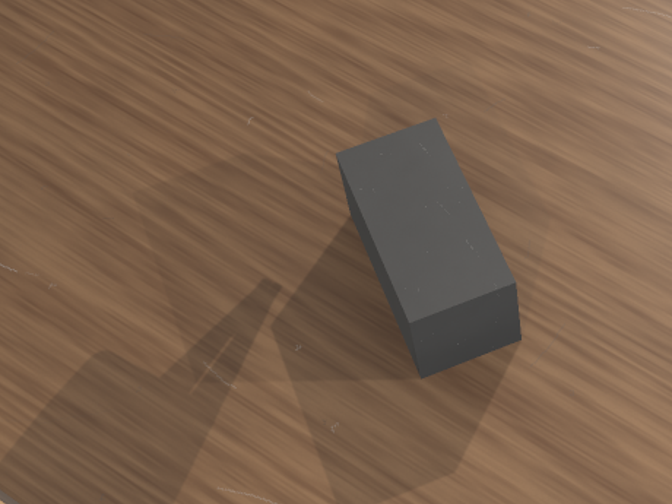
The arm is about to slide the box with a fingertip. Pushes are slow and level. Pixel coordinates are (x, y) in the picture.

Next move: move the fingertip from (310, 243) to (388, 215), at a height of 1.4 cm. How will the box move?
It slides, and turns clockwise by about 25° (seen from above).

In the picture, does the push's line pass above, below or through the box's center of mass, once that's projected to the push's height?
Above it

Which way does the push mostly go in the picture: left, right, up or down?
right
